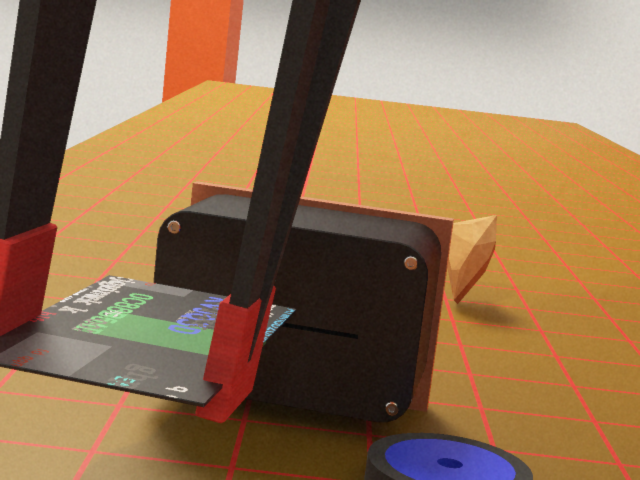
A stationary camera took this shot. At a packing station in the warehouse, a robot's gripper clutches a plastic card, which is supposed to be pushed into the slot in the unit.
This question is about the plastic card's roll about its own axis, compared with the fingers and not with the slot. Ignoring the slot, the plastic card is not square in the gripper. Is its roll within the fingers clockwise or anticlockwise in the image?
Anticlockwise
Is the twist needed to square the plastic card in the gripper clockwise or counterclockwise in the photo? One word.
clockwise
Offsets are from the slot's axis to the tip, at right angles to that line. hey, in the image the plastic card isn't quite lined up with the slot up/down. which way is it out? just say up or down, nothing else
up
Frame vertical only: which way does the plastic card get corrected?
Toward the bottom
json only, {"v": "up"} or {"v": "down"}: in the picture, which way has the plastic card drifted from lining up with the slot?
{"v": "up"}
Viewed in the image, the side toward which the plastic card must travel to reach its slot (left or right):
Right
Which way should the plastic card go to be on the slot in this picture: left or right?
right
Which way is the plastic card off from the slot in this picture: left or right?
left
